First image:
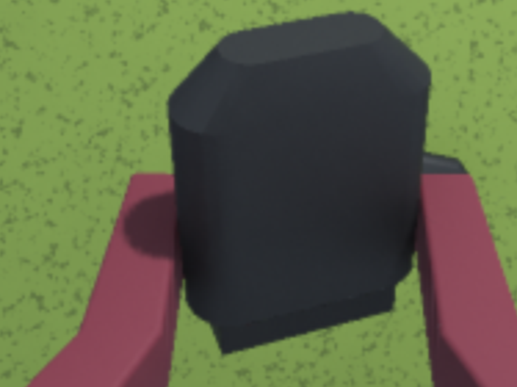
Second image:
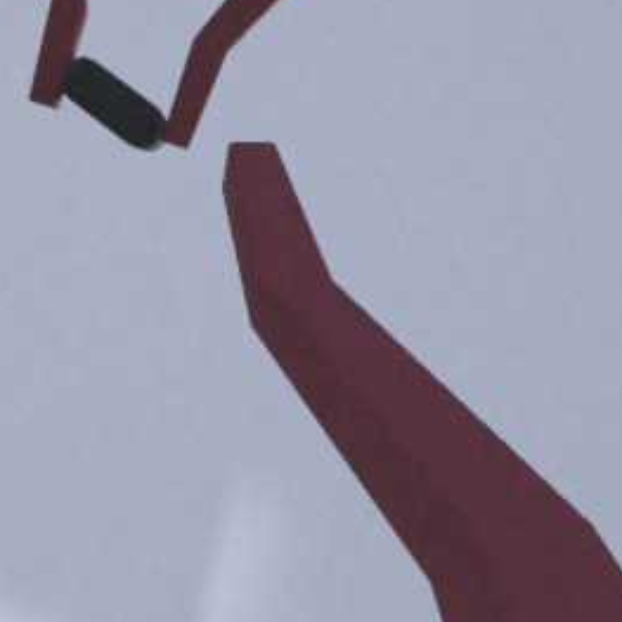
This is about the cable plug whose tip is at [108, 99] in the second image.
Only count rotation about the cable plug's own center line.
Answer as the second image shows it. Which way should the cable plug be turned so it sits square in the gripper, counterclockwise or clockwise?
Counterclockwise
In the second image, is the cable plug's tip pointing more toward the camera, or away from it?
Toward
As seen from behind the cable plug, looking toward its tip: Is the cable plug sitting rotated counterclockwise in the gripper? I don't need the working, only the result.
Yes
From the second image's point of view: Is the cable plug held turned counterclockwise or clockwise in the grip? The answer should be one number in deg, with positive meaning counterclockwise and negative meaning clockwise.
-20
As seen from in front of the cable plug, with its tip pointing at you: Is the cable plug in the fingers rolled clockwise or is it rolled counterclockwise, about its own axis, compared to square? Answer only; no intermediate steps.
Clockwise
